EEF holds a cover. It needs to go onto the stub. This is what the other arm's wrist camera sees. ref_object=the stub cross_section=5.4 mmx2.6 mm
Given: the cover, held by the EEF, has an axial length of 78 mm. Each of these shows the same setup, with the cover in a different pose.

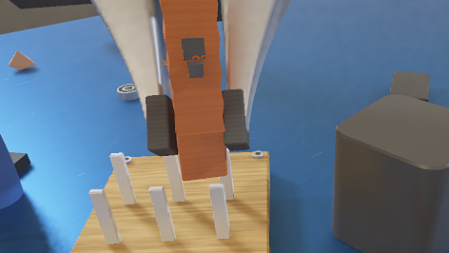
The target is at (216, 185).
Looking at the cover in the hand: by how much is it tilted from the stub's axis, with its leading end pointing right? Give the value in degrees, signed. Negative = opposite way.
-3

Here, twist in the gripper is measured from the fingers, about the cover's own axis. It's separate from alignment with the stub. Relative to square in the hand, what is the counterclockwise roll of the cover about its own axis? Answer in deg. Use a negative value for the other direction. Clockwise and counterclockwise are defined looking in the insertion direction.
14

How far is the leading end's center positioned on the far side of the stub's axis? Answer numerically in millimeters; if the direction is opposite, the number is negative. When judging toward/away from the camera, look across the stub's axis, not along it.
2
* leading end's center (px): (203, 168)
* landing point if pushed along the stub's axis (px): (205, 184)

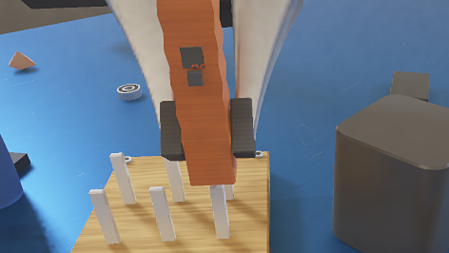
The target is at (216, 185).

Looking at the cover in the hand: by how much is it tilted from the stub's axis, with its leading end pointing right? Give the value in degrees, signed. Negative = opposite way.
0

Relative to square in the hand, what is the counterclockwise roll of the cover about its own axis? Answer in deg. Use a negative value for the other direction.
0

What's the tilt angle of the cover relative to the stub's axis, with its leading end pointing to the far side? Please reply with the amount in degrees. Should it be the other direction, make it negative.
0

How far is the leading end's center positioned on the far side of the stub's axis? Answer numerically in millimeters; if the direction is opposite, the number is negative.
0
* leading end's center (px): (214, 175)
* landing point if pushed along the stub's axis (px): (216, 185)

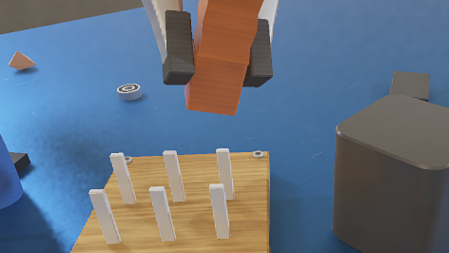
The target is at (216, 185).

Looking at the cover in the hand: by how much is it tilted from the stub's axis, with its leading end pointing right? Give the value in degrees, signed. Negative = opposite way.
-17

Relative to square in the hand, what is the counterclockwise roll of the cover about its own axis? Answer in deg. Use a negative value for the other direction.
-7

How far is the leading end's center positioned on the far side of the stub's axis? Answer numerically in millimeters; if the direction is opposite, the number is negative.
1
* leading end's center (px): (209, 103)
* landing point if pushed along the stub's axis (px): (220, 182)

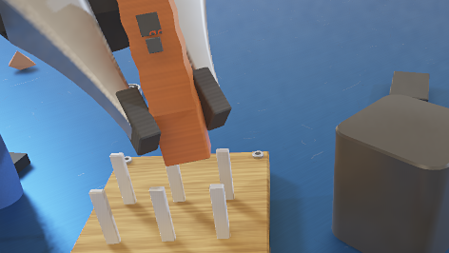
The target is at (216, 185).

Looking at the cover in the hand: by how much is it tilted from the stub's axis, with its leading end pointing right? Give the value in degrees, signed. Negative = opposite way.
5

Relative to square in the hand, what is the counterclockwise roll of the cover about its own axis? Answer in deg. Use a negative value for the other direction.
-28

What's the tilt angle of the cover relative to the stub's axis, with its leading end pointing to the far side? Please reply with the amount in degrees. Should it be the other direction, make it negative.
-11

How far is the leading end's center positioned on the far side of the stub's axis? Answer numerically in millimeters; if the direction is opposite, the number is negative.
5
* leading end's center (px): (189, 155)
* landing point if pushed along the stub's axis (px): (193, 180)
